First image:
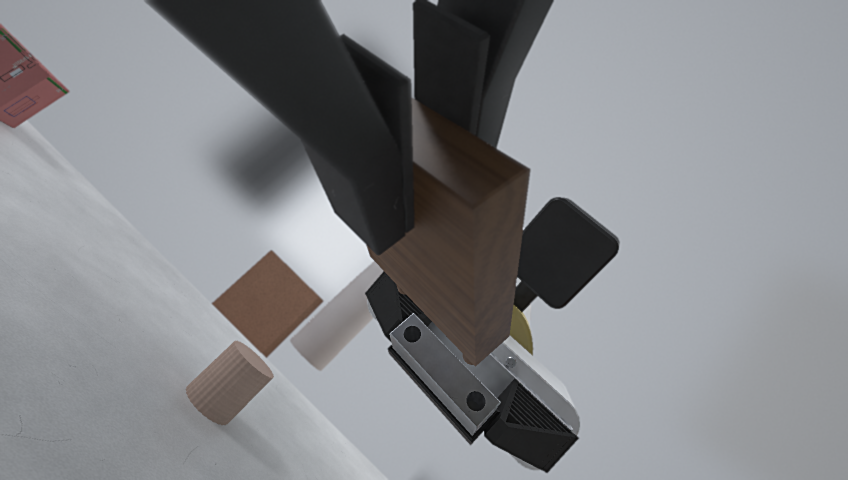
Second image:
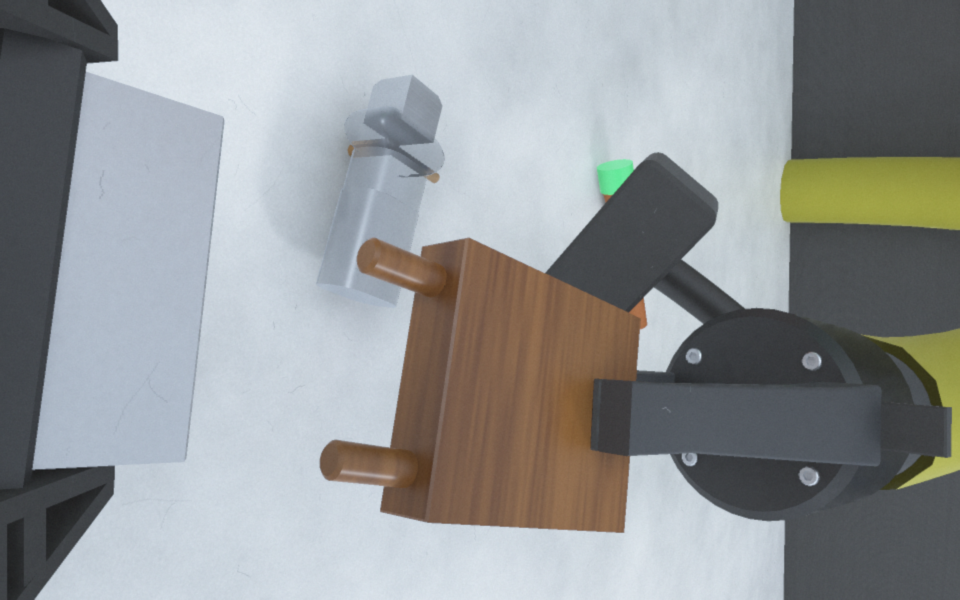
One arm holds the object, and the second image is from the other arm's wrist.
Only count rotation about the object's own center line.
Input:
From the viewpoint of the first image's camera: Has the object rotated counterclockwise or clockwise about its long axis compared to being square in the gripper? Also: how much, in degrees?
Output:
3° clockwise
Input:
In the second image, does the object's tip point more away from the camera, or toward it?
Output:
Toward
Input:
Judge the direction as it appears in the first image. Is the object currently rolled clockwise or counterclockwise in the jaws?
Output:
Clockwise
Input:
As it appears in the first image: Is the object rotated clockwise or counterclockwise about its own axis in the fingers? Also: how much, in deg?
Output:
3° clockwise
